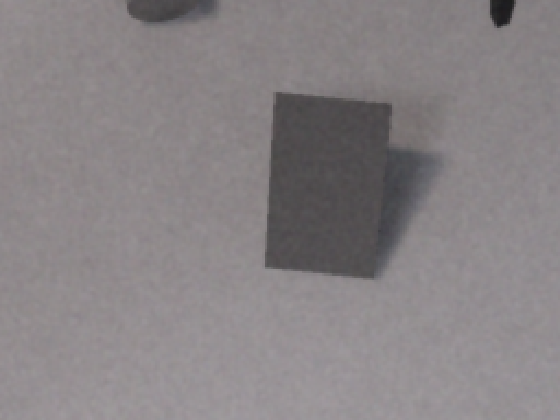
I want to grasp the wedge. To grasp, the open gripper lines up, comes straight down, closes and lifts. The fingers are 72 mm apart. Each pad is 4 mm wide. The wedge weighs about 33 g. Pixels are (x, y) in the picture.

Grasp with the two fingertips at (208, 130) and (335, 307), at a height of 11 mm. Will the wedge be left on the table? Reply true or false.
true
